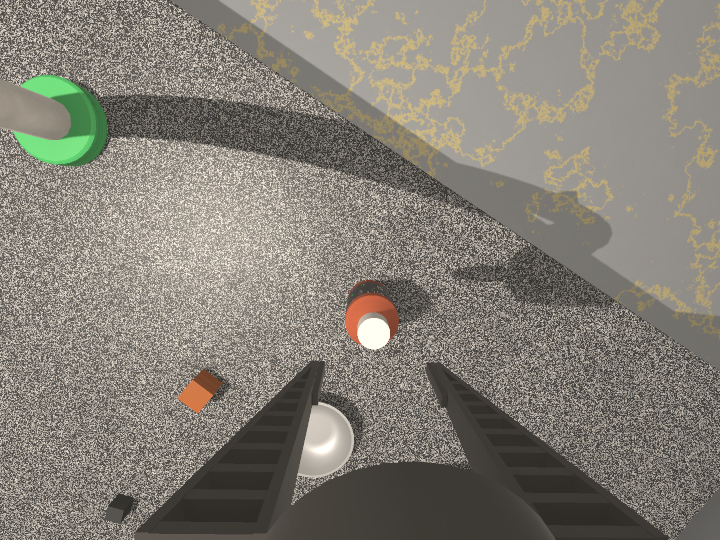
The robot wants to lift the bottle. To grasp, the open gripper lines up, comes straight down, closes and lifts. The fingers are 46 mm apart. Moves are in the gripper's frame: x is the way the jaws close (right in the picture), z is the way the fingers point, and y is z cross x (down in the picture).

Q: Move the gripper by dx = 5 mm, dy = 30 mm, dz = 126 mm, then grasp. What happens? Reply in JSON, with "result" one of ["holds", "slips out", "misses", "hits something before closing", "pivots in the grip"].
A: {"result": "misses"}

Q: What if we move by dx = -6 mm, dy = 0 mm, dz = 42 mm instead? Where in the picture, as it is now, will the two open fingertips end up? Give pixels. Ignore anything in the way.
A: (320, 335) and (400, 336)

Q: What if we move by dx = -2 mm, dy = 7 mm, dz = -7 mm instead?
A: (319, 388) and (424, 390)
